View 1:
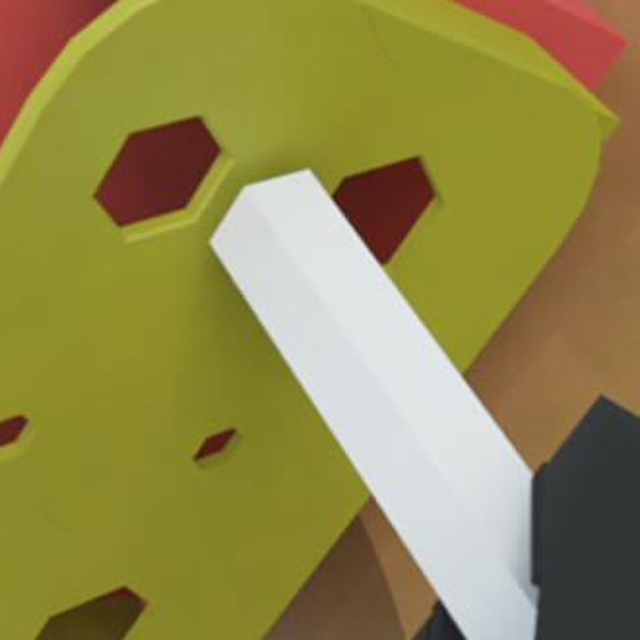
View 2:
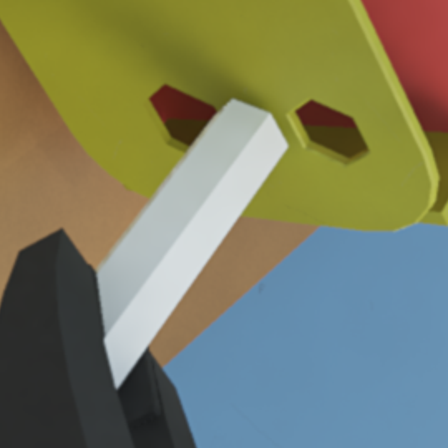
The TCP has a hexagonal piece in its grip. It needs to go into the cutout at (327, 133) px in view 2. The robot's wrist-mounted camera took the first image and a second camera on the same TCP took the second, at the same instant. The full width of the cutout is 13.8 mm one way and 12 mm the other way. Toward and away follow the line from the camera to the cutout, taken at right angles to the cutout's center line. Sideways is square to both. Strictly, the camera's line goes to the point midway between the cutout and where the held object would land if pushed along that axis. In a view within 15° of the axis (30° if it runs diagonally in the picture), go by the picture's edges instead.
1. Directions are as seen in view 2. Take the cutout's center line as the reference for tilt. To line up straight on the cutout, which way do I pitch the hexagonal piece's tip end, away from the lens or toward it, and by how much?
Toward the lens, 4.4°
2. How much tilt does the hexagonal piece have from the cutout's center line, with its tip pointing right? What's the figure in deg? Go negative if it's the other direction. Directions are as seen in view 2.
-0.2
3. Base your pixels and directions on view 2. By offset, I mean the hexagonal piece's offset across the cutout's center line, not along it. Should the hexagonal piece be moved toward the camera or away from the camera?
toward the camera
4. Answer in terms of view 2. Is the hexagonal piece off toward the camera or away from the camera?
away from the camera
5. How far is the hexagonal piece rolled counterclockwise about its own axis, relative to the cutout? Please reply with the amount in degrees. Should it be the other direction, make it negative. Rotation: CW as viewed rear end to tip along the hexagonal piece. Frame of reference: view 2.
3.3
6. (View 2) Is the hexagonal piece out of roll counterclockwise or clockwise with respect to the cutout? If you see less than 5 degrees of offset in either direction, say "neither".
neither
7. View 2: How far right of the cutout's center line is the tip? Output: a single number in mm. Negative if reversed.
-10.1
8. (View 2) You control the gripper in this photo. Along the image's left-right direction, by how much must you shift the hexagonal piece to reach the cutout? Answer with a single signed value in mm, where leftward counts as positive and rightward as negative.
-10.1 mm
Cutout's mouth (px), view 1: (164, 179)
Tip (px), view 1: (273, 224)
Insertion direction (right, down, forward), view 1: [-0.55, -0.67, 0.49]
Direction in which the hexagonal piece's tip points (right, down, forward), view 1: [-0.49, -0.70, 0.52]
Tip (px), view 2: (250, 131)
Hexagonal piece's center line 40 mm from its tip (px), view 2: (121, 305)
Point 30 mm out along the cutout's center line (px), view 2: (231, 272)
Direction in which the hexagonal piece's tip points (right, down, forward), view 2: [0.56, -0.59, 0.58]
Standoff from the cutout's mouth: 1.6 mm
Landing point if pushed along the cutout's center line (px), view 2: (255, 124)
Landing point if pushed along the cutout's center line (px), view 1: (264, 213)
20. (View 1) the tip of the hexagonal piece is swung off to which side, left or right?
right
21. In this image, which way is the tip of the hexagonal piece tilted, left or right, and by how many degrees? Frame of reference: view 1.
Right, 4.1 degrees
